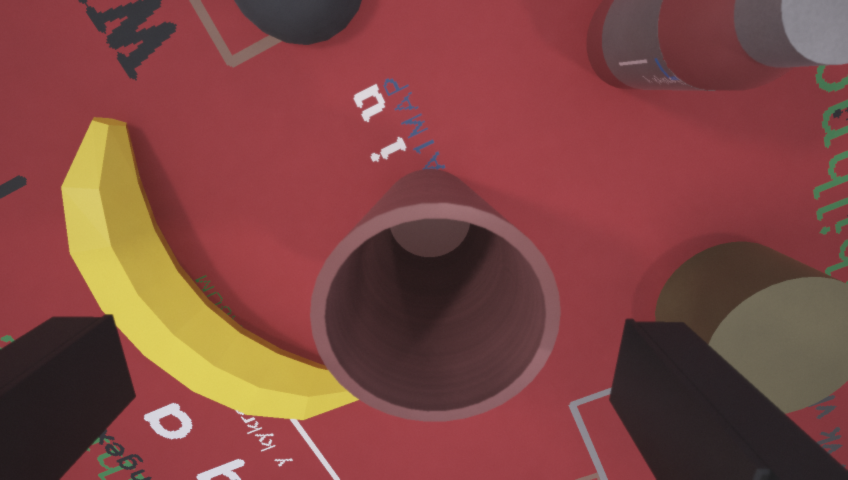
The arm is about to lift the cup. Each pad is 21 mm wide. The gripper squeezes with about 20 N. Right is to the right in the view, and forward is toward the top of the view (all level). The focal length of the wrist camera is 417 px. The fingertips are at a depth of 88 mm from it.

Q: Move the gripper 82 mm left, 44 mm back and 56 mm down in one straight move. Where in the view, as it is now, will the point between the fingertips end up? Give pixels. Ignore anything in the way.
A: (173, 364)

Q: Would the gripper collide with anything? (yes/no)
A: yes
